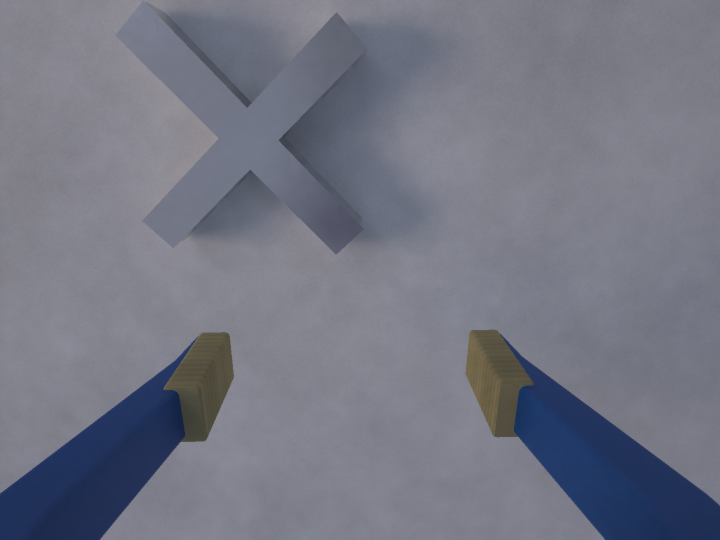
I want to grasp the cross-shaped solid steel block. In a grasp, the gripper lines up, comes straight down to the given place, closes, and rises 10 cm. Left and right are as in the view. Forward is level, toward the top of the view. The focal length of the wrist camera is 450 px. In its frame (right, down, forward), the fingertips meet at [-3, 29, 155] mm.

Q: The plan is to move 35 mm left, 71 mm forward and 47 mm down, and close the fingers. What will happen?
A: It's held firmly, and lifts cleanly.

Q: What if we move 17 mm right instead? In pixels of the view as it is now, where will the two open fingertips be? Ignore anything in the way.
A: [280, 355] and [514, 352]

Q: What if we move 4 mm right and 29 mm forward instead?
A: [235, 274] and [485, 273]

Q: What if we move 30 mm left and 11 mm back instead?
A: [148, 383] and [379, 381]

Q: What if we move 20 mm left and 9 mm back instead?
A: [176, 378] and [408, 375]

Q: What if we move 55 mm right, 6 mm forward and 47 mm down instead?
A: [382, 288] and [564, 287]

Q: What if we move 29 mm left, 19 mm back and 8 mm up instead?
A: [144, 418] and [383, 414]
